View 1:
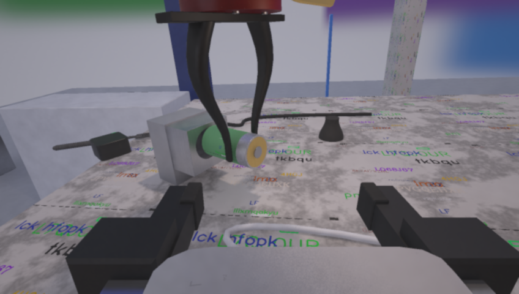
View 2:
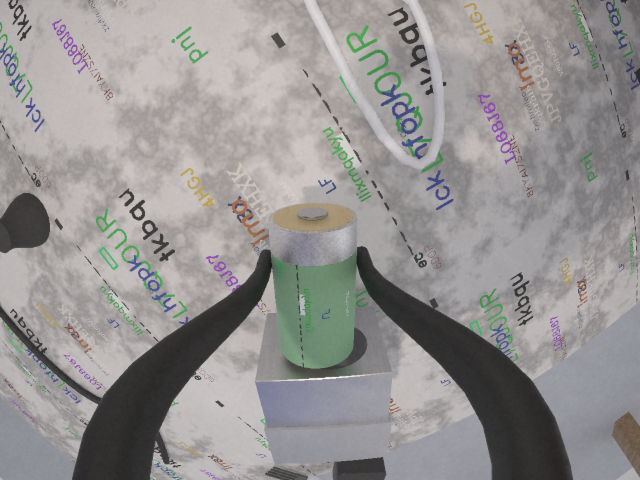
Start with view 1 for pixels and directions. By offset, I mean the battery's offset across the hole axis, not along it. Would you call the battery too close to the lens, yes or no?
No
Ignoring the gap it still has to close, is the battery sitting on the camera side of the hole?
No
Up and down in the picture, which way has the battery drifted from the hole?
Up
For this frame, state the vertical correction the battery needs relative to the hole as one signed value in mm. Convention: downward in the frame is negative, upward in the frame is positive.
-5.0 mm
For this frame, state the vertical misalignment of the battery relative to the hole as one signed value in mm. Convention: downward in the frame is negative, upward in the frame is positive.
+5.0 mm
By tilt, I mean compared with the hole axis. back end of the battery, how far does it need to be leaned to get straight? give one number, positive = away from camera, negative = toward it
+3°
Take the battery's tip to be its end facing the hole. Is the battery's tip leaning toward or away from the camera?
It's leaning away from the camera.
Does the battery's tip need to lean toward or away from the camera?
It needs to lean toward the camera.
